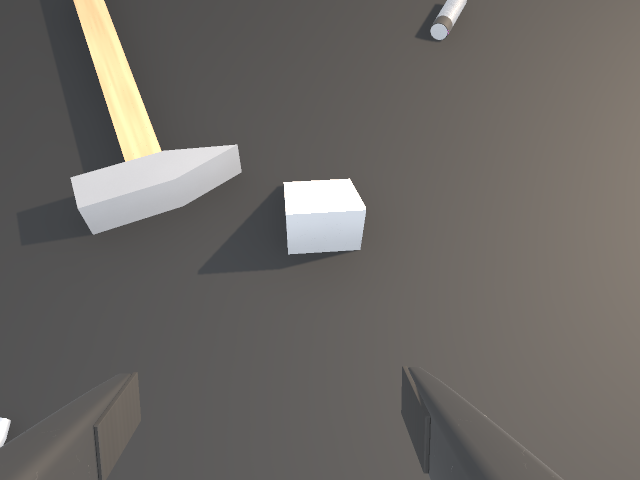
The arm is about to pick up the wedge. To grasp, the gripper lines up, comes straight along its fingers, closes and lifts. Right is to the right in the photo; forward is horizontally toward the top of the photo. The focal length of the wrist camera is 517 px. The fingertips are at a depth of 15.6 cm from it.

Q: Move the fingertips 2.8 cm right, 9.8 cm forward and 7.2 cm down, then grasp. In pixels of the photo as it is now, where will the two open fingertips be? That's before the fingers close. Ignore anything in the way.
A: (267, 255) and (417, 253)

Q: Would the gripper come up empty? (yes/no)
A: yes

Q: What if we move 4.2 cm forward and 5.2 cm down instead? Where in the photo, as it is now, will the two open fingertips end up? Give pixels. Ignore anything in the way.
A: (191, 339) and (374, 335)

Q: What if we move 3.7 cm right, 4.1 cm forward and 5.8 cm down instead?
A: (279, 347) and (457, 344)

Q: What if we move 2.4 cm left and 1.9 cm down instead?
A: (81, 414) and (321, 408)

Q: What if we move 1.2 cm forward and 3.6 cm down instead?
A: (172, 395) and (384, 390)
